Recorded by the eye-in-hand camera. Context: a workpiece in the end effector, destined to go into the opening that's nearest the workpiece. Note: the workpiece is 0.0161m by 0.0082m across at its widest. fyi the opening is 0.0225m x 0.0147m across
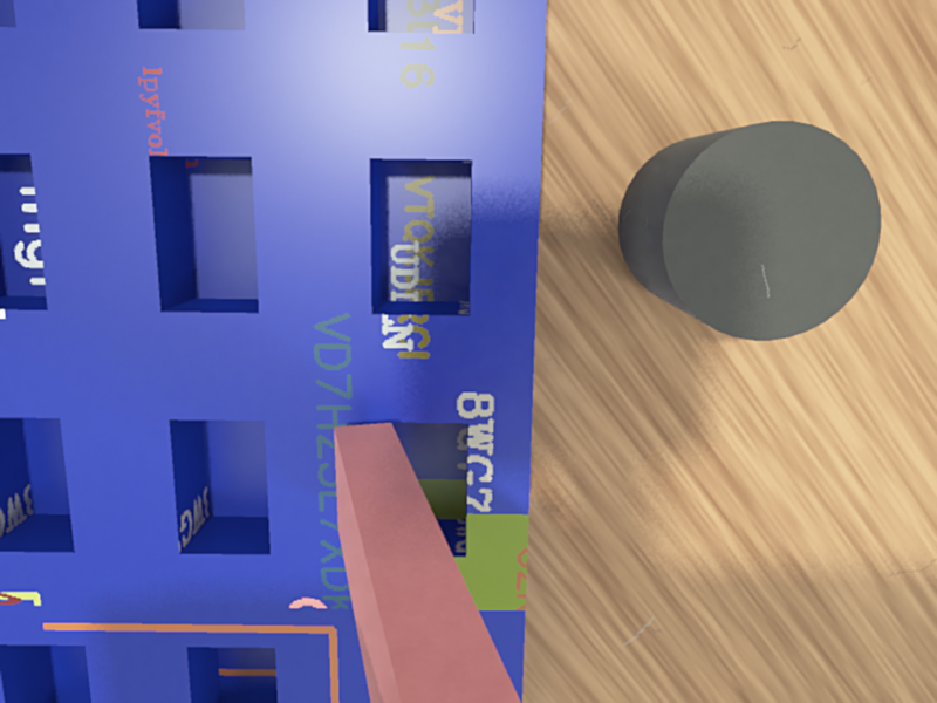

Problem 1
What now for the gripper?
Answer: Tilt the workpiece's back end 14.4° to the left, pivoting on its tip. Shift the workpiece 9.0 mm to the right and 3.0 mm further from the camera. Then slide it straight in.
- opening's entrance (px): [420, 491]
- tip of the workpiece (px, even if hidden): [363, 474]
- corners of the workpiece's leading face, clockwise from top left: [338, 429], [385, 426], [387, 517], [342, 522]
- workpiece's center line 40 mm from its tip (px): [413, 639]
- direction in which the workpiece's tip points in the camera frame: [-0.25, -0.24, 0.94]
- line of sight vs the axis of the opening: 23.5°
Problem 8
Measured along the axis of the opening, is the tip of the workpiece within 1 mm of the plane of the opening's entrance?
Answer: no
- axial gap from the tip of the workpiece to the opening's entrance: 5.6 mm
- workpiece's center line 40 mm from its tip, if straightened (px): [308, 634]
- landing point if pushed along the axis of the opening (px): [368, 461]
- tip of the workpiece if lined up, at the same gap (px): [418, 506]
